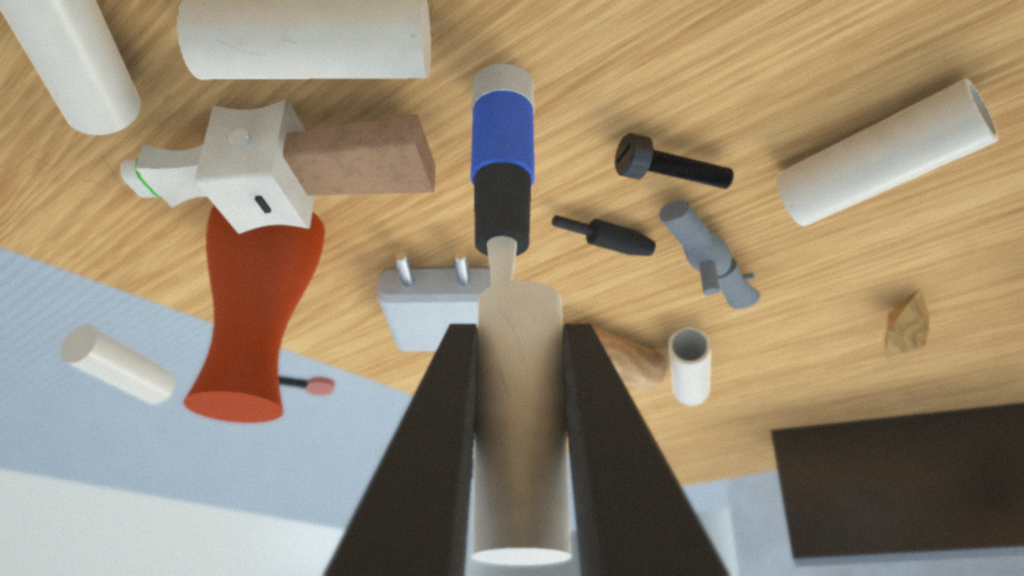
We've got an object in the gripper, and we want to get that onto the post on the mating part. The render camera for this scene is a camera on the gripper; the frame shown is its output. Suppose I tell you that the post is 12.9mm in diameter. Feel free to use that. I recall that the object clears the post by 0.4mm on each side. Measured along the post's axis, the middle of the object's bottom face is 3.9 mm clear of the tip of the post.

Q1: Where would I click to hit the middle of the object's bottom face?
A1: [519, 300]
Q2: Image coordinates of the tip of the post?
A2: [501, 290]
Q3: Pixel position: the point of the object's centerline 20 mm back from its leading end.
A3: [520, 395]
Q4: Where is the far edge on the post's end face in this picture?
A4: [501, 295]
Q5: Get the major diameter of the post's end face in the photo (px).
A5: 19
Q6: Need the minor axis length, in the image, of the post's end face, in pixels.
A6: 9
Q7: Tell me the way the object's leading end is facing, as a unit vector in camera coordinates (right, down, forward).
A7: [0.00, -0.87, 0.49]
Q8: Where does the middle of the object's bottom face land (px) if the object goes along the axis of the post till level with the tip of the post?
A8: [519, 283]
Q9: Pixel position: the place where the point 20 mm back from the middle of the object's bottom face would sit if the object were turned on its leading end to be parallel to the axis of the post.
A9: [520, 395]
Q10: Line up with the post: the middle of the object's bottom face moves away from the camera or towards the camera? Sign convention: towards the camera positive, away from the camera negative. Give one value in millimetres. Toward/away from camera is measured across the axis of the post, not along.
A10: -3.2
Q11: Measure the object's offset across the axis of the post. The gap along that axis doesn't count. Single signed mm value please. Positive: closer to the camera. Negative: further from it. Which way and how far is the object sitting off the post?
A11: 3.2
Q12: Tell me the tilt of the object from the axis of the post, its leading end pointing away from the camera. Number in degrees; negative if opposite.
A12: 1
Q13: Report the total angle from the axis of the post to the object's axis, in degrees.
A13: 1
